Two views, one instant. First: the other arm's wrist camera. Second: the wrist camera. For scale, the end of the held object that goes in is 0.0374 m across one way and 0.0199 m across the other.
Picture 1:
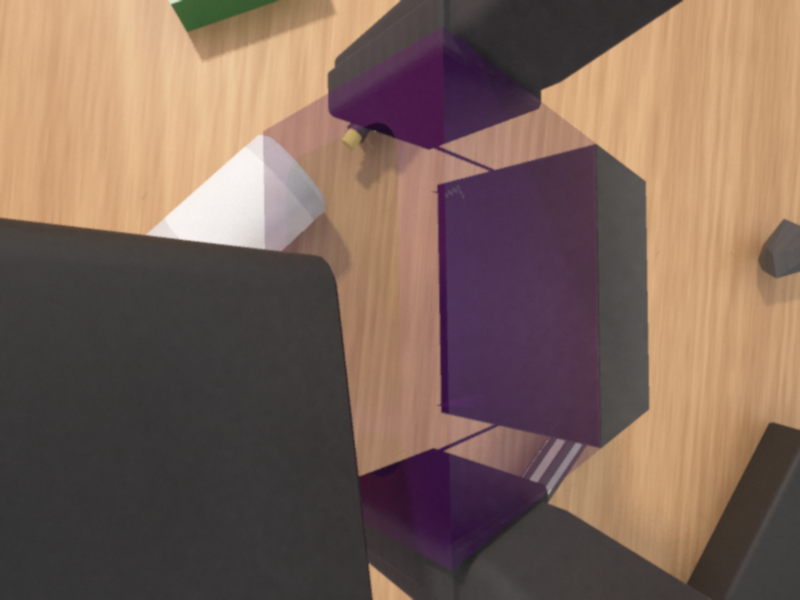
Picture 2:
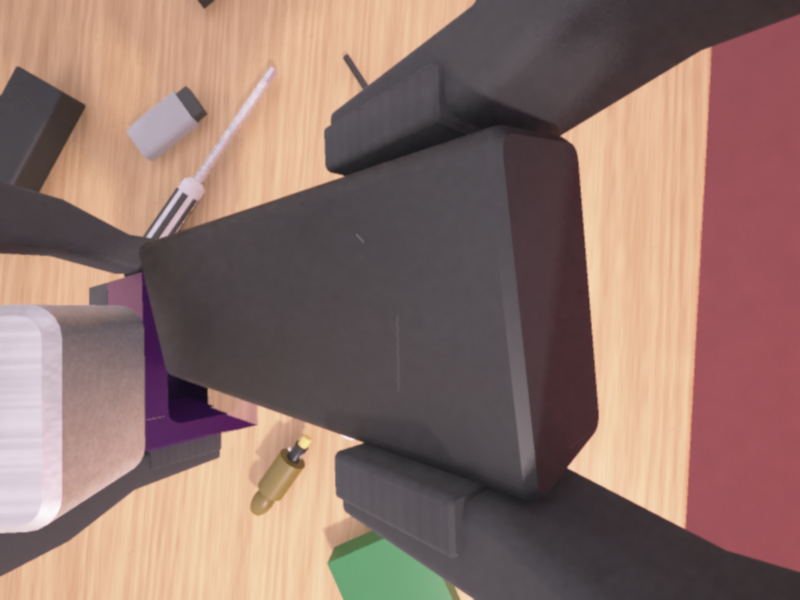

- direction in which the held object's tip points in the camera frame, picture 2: [-0.72, 0.00, 0.69]
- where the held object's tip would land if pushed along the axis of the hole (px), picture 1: (383, 443)
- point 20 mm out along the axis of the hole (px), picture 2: (232, 359)
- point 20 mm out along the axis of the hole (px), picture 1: (155, 303)
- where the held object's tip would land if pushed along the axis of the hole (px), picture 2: (176, 306)
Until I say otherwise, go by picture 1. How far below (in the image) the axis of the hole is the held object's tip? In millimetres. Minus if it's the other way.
17.3
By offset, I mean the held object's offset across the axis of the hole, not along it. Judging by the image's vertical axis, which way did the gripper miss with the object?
Down
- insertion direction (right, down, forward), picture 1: [0.69, -0.01, 0.73]
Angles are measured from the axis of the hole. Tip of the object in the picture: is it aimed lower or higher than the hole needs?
lower
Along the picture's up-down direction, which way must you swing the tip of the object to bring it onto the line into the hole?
Upward
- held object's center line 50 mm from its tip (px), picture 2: (281, 305)
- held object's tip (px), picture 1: (296, 475)
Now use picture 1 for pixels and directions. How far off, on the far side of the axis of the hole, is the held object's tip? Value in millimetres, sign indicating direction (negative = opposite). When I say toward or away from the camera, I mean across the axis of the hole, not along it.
-4.5
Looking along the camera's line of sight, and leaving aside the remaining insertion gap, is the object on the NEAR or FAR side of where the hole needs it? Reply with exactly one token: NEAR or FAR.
NEAR
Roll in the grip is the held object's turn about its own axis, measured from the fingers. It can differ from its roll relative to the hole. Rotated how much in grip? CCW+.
+11.3°
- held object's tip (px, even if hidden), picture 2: (189, 304)
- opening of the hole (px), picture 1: (335, 300)
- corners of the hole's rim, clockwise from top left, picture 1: (285, 162), (396, 112), (403, 486), (289, 440)
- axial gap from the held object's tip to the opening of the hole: 11.0 mm
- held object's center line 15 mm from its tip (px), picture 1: (96, 541)
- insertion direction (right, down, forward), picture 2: [-0.72, 0.04, 0.69]
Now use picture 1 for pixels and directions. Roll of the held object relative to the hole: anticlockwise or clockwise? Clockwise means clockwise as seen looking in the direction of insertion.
anticlockwise
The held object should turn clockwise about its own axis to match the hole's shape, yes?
yes
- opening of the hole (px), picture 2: (204, 355)
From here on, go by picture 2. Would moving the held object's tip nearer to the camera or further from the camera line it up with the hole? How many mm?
further, 9.6 mm
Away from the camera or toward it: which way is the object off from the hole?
toward
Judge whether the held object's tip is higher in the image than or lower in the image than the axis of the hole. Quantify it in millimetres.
higher, 15.1 mm
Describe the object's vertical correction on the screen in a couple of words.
Move it down
